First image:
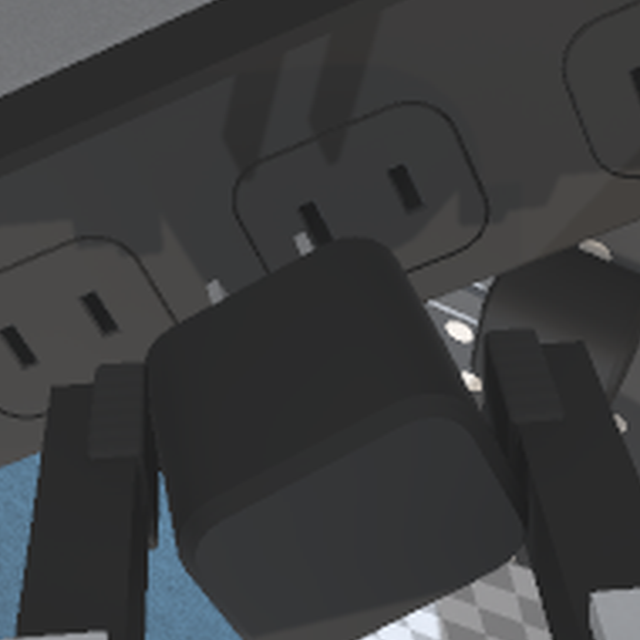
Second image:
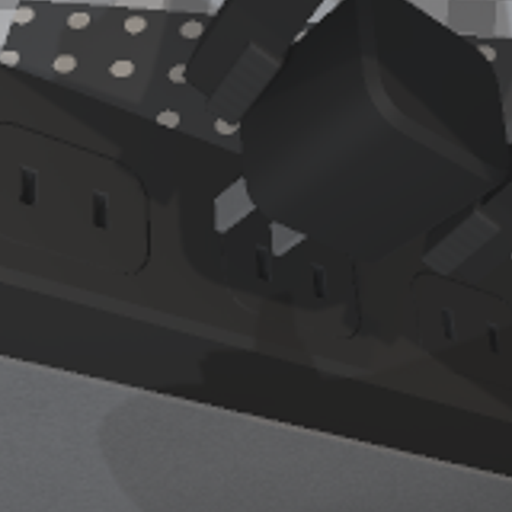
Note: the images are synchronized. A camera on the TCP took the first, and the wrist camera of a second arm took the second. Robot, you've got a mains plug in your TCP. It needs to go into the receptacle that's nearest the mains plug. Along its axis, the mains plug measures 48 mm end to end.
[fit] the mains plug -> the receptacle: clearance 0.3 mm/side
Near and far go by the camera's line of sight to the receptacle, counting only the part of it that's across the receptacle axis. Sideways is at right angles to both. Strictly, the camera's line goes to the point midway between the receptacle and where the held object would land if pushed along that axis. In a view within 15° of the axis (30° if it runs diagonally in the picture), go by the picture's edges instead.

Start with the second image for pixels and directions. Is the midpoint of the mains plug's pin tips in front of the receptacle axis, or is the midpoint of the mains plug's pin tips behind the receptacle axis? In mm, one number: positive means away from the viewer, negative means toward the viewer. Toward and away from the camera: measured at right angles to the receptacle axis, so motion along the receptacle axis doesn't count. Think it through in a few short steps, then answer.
The second image: tip at [246, 229], receptacle at [292, 272]
The first image: tip at [265, 273], receptacle at [361, 207]
Let g be the gap along the axis, d the offset away from the second image's camera, and s the offset to the right in the second image
s ≈ -11.4 mm
In the second image it looks -0.5 mm out along the axis: 0.75 g + 0.66 d + 0.02 s = -0.5
In the first image it looks 5.9 mm out along the axis: 0.53 g - 0.78 d + 0.34 s = 5.9
Solving: g = 6.7 mm, d = -8.0 mm
So: -8.0
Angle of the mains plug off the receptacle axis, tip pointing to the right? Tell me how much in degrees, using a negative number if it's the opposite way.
-9
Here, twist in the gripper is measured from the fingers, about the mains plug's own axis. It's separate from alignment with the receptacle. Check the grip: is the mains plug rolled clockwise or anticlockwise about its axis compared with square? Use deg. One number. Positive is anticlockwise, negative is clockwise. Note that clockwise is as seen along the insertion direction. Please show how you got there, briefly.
Across its tip, its midline runs from [214, 215] to [276, 242]
Square in the fingers, that would run from [216, 203] to [275, 253]
So it's rolled about 22° anticlockwise
So: +22
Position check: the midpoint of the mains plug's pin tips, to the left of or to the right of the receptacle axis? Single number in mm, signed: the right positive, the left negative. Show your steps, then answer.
Tip at [246, 229], receptacle at [292, 272]
Gap along the axis ≈ 6.7 mm
Pushed straight in, it lands at [228, 249]
Its miss has a component of 62.3 px to the left
Scale that way ≈ 5.46 px/mm
Offset = 62.3 / 5.46 = 11.4 mm
So: -11.4
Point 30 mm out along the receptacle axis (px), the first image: [390, 348]
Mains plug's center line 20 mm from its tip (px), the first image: [299, 369]
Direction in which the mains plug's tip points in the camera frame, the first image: [-0.17, -0.48, 0.86]
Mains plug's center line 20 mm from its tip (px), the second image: [320, 173]
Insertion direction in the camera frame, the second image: [-0.56, 0.38, 0.74]
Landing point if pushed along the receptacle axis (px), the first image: [263, 245]
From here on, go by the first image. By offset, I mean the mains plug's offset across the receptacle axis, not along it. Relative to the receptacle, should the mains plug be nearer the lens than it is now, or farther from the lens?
Nearer
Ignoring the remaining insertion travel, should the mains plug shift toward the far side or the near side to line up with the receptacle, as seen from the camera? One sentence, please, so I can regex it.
It should shift toward the near side.
